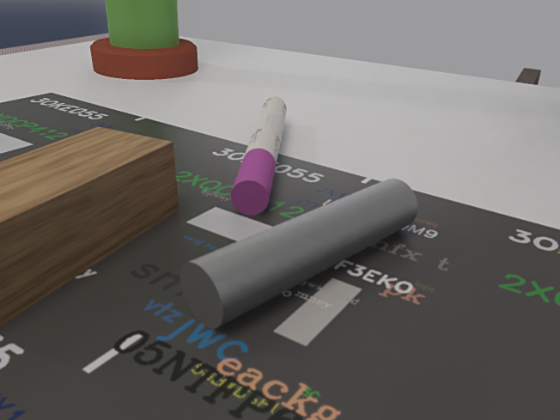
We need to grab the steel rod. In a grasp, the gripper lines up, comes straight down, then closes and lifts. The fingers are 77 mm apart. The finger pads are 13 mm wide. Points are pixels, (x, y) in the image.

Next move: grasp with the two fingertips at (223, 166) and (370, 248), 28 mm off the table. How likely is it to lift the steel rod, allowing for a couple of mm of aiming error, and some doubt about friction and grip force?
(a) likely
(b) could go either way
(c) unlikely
c
